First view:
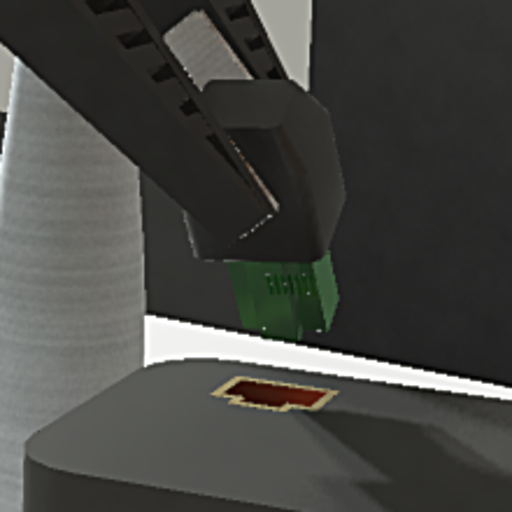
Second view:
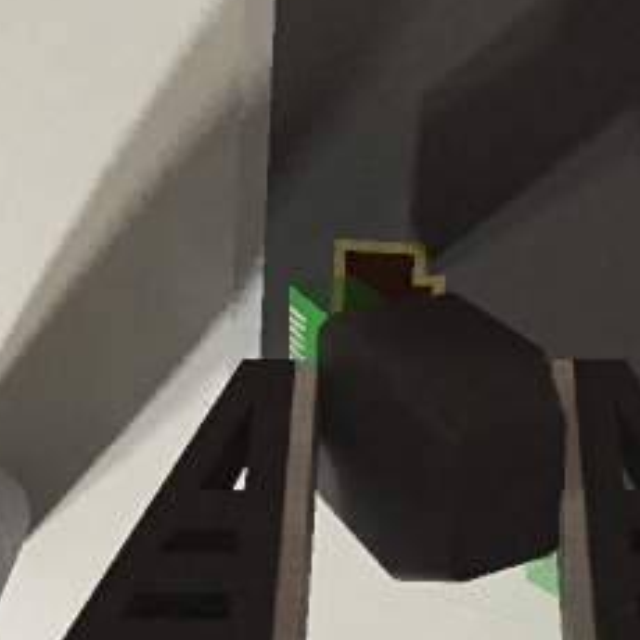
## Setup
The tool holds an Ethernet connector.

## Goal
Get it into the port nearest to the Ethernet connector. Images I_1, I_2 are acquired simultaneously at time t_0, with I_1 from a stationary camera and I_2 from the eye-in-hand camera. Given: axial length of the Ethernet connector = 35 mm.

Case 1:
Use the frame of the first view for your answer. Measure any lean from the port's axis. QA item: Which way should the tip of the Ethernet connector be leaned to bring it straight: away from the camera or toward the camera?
The tip should be leaned 27.4° toward the camera.

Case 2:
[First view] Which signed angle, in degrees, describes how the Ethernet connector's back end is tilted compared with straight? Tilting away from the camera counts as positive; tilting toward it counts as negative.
-27.4°

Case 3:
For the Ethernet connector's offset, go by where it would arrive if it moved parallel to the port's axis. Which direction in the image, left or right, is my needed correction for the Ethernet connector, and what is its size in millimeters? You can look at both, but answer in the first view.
Left, 1.6 mm

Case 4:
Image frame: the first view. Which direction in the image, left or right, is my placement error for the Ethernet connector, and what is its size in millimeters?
Right, 1.6 mm

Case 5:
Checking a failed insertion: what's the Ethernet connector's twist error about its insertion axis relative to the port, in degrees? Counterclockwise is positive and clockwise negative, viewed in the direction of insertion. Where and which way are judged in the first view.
3.3°

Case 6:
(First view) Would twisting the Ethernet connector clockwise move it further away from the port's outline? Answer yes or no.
No

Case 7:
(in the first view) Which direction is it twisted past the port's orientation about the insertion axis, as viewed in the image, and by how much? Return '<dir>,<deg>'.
counterclockwise,3.3

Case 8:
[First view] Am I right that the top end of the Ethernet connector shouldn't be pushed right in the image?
No

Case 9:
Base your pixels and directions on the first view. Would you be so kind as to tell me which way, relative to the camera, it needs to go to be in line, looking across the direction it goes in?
Toward the camera

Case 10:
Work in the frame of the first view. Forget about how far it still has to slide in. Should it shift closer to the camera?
Yes
